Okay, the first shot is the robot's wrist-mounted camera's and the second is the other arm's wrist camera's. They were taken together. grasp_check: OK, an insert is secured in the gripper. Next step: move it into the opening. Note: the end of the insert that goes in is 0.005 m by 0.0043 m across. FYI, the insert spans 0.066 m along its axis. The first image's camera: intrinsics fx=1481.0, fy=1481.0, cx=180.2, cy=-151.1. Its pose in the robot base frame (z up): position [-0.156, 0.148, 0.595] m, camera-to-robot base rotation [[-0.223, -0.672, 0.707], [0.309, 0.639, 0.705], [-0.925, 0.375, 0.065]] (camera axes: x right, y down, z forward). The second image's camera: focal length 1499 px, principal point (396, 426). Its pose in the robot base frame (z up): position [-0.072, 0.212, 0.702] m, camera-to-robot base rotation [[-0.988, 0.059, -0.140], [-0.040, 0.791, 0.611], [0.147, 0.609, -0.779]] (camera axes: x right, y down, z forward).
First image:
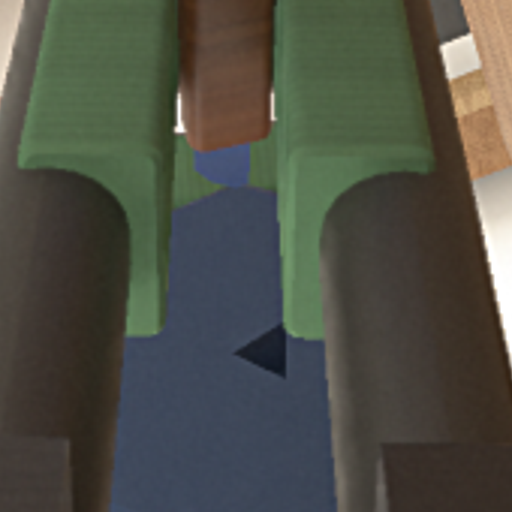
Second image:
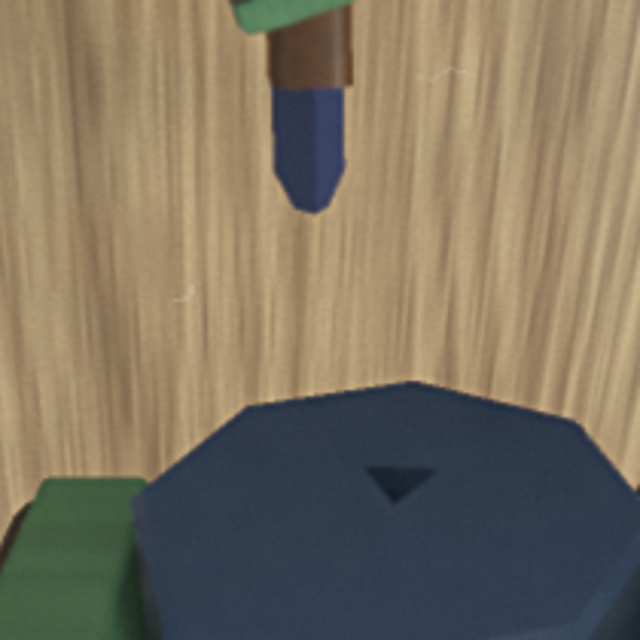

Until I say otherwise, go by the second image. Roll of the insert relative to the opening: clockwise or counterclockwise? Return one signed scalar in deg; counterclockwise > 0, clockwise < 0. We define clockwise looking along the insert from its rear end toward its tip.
15
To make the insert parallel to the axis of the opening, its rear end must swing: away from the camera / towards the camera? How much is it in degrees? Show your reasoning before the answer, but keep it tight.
If it were straight, the insert would be seen about 68° from end-on
It's seen about 78° from end-on
Its rear end leans 78 - 68 = 10° away from the camera, so its tip points towards the camera
=> 10° towards
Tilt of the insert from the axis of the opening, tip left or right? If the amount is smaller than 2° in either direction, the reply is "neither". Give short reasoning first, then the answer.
Tip at (312, 210)
10 mm back along its center line: (309, 62)
If it were straight, that would be at (307, 67)
The difference has a component of 1.2 px right
At about 15.16 px/mm, that's 1.2 / 15.16 = 0.1 mm
Its rear end leans asin(0.1 / 10) = 1° that way, so its tip points left
=> neither
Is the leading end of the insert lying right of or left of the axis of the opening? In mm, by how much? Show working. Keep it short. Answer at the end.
Tip at (312, 210), opening at (398, 479)
Gap along the axis ≈ 21.9 mm
Pushed straight in, it lands at (322, 479)
Its miss has a component of 76.3 px left
Scale that way ≈ 13.12 px/mm
Offset = 76.3 / 13.12 = 5.8 mm
=> 5.8 mm left
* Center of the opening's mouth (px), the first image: (267, 351)
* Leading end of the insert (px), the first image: (225, 178)
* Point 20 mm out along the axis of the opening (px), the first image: (235, 245)
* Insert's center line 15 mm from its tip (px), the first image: (226, 77)
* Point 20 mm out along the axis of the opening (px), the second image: (397, 235)
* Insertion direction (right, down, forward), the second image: [0.01, 0.86, 0.50]
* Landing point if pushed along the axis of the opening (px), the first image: (261, 297)
